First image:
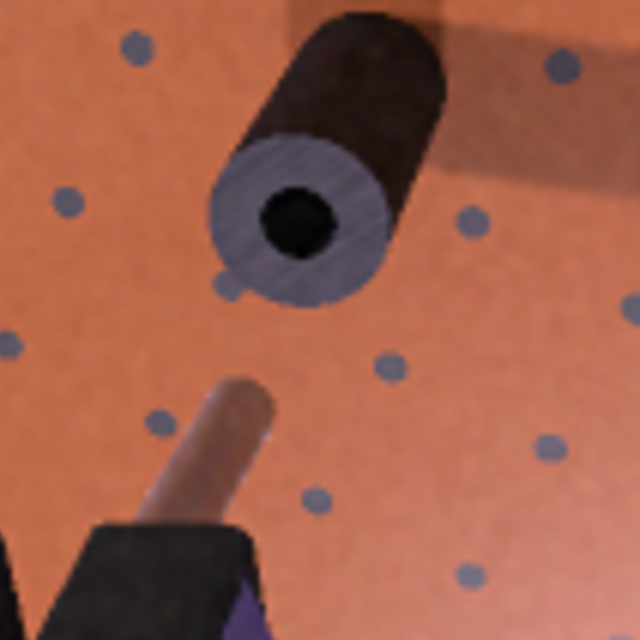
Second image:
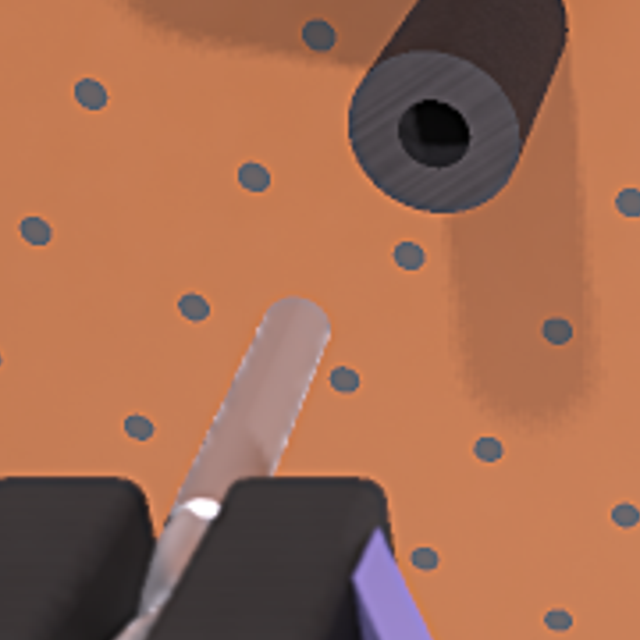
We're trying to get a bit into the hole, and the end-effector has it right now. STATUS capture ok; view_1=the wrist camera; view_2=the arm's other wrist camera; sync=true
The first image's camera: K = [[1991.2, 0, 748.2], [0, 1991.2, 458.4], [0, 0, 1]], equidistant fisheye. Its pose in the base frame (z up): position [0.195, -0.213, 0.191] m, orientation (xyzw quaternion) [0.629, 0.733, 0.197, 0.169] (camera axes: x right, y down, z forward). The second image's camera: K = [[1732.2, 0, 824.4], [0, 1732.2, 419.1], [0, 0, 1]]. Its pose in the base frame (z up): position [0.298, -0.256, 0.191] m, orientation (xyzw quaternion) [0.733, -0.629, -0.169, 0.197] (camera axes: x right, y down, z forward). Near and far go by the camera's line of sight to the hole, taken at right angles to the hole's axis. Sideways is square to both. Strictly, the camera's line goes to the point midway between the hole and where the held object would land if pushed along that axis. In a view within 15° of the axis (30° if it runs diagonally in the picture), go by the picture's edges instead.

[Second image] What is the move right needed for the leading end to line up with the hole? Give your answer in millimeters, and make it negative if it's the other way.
+1.6
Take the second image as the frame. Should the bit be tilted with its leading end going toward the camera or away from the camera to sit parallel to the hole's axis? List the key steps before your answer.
If it were straight, the bit would be seen about 31° from end-on
It's seen about 29° from end-on
Its rear end leans 31 - 29 = 2° toward the camera, so its leading end points away from the camera
Answer: Toward
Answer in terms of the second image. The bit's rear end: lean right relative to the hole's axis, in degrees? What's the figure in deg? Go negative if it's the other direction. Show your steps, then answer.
Leading end at (298, 323)
10 mm back along its center line: (261, 407)
If it were straight, that would be at (249, 407)
The difference has a component of 10.1 px right
At about 19.42 px/mm, that's 10.1 / 19.42 = 0.5 mm
Its rear end leans asin(0.5 / 10) = 3° that way, so its leading end points left
Answer: +3
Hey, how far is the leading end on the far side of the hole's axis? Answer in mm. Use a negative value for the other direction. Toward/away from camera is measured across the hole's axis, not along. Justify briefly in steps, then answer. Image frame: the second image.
The second image: leading end at (298, 323), hole at (434, 134)
The first image: leading end at (243, 404), hole at (298, 223)
Let g be the gap along the axis, d the offset away from the second image's camera, and s the offset to the right in the second image
s ≈ -1.6 mm
In the second image it looks 13.6 mm out along the axis: 0.41 g + 0.91 d + 0.01 s = 13.6
In the first image it looks 9.9 mm out along the axis: 0.44 g - 0.9 d - 0.04 s = 9.9
Solving: g = 27.6 mm, d = 2.5 mm
Answer: +2.5
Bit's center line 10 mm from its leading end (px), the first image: (187, 502)
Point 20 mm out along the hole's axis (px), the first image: (228, 363)
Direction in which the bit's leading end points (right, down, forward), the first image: [0.06, -0.50, 0.86]
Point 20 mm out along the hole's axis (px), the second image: (371, 249)
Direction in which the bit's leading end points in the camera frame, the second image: [-0.06, -0.50, 0.86]
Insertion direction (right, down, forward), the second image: [0.00, -0.50, 0.87]
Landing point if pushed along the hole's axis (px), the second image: (398, 151)
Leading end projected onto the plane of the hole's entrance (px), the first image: (337, 203)
